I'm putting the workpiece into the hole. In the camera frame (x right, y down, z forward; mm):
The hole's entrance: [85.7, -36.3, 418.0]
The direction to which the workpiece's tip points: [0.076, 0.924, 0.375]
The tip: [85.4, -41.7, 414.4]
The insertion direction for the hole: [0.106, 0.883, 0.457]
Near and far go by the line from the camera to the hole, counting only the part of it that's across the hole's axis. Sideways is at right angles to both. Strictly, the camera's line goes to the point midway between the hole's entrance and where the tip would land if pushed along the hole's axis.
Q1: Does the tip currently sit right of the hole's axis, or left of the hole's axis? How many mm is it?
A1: right, 1 mm

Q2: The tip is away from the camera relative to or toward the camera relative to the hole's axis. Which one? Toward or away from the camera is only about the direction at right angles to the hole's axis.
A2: toward

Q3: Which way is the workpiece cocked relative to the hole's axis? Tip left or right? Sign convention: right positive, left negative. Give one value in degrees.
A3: -1

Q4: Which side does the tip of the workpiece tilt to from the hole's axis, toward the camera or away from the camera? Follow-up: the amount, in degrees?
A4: toward, 5°
